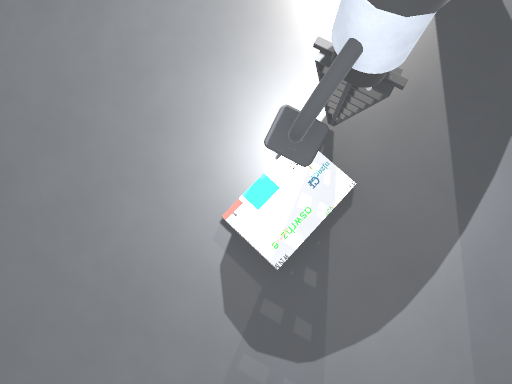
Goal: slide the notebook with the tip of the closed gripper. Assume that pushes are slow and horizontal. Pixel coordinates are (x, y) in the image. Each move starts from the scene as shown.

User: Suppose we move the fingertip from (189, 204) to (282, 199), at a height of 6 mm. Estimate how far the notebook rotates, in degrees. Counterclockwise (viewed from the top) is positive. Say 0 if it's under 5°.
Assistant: 14

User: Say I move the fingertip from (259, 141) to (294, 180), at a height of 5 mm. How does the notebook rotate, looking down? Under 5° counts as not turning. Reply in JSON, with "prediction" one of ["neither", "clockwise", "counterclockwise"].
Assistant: {"prediction": "clockwise"}

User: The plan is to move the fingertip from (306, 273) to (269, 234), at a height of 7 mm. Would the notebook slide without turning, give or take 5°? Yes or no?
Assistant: No

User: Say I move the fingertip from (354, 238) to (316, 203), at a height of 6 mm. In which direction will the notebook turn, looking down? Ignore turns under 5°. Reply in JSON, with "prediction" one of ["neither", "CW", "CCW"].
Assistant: {"prediction": "CCW"}

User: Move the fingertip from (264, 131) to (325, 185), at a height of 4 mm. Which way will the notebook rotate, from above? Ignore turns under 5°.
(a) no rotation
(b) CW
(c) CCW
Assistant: b

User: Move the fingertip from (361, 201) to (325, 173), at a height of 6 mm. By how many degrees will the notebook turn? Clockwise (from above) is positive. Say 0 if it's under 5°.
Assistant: -21
